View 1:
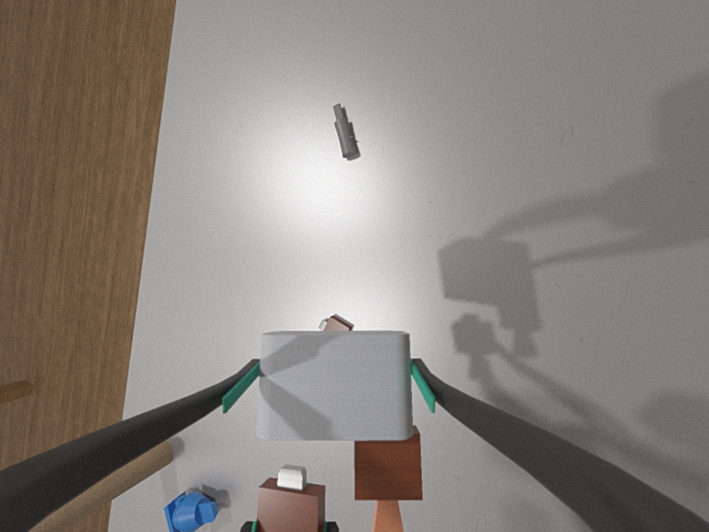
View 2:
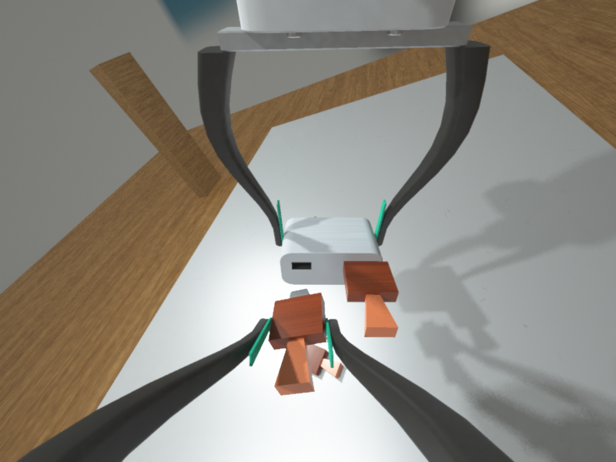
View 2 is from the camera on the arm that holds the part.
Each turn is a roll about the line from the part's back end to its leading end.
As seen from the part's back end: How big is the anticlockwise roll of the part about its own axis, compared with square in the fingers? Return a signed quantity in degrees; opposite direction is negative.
15
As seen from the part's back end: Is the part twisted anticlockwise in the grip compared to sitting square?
yes
